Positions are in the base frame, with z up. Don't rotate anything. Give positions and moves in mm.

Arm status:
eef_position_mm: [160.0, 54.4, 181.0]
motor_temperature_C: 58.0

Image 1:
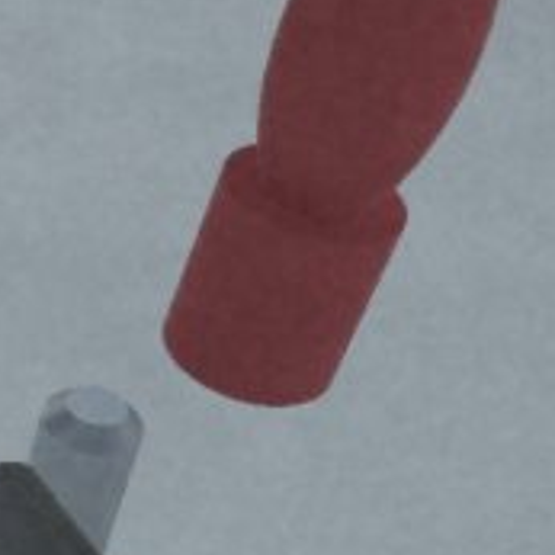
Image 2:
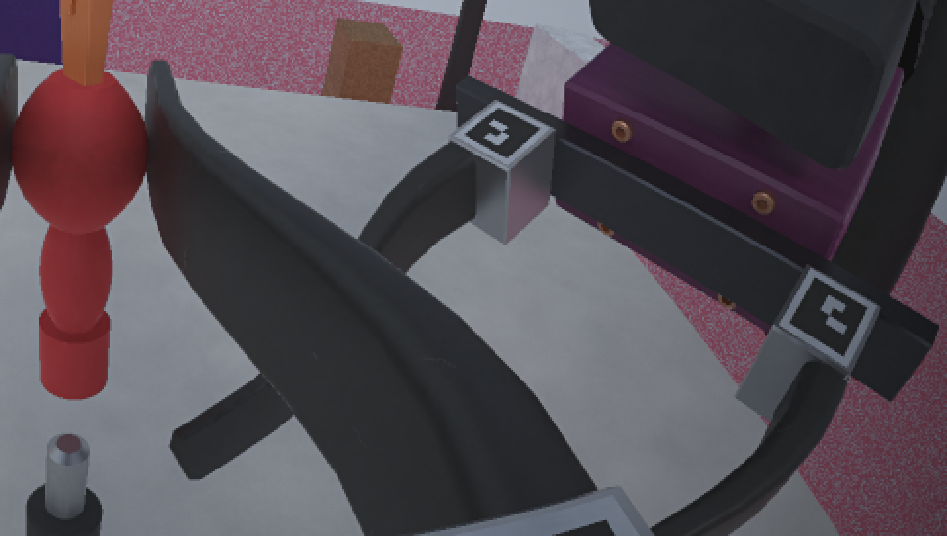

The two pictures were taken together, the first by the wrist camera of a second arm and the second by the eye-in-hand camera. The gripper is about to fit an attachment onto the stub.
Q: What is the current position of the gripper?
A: [160.0, 54.4, 181.0]

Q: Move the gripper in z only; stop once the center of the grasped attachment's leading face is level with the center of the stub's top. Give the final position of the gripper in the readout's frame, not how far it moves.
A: [160.0, 54.4, 173.0]

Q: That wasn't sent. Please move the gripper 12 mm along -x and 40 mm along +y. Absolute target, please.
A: [148.0, 94.4, 181.0]
